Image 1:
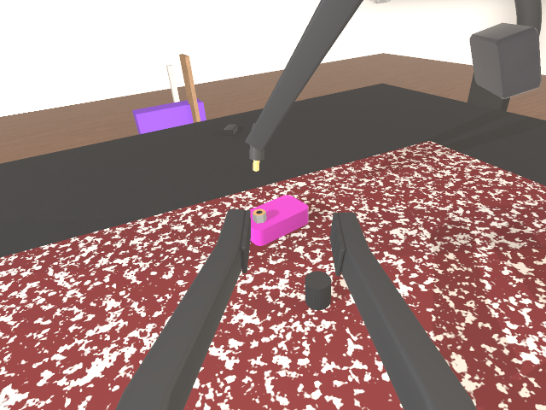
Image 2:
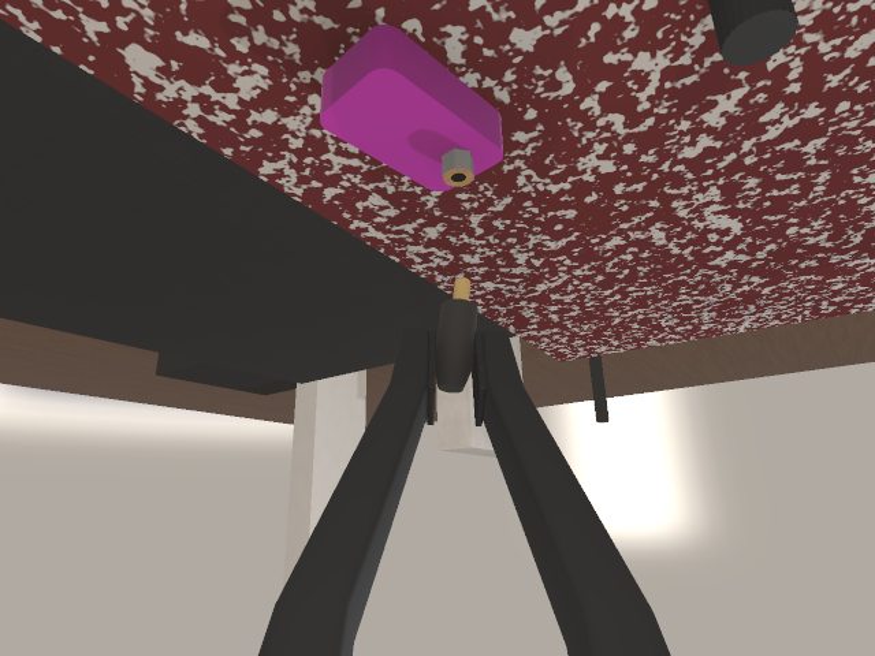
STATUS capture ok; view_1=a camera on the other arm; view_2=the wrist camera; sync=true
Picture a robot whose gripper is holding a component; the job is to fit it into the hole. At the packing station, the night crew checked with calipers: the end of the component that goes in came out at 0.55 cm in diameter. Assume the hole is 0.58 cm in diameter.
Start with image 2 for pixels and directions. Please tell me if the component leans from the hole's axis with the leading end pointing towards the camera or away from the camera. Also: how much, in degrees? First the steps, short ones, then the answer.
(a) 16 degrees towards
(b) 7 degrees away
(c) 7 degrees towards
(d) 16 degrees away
If it were straight, the component would be seen about 66° from end-on
It's seen about 59° from end-on
Its rear end leans 66 - 59 = 7° towards the camera, so its leading end points away from the camera
Answer: b

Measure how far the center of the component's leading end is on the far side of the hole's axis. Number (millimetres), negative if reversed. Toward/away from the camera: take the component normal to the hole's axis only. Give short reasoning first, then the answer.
Image 2: leading end at (463, 280), hole at (458, 177)
Image 1: leading end at (255, 170), hole at (259, 212)
Let g be the gap along the axis, d the offset away from image 2's camera, and s the offset to the right in image 2
s ≈ 0.2 mm
In image 2 it looks 34.4 mm out along the axis: 0.82 g + 0.57 d = 34.4
In image 1 it looks 0.9 mm across the axis (right is positive): -0.99 d - 0.15 s = 0.9
Solving: g = 42.6 mm, d = -0.9 mm
Answer: -0.9

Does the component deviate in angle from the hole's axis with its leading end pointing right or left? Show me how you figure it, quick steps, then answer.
Leading end at (463, 280)
30 mm back along its center line: (453, 359)
If it were straight, that would be at (466, 363)
The difference has a component of 12.2 px left
At about 3.06 px/mm, that's 12.2 / 3.06 = 4.0 mm
Its rear end leans asin(4.0 / 30) = 8° that way, so its leading end points right
Answer: right
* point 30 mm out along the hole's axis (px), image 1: (256, 183)
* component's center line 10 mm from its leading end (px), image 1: (256, 159)
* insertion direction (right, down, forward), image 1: [0.06, 0.85, 0.52]
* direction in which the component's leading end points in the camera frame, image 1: [-0.08, 0.91, 0.41]
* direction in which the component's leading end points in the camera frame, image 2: [0.12, -0.89, 0.44]
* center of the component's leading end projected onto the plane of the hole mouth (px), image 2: (458, 176)
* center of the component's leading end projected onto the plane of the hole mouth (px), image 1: (260, 212)

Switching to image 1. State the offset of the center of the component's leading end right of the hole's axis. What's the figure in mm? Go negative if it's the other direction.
0.9

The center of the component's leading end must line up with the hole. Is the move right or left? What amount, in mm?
0.9 mm left
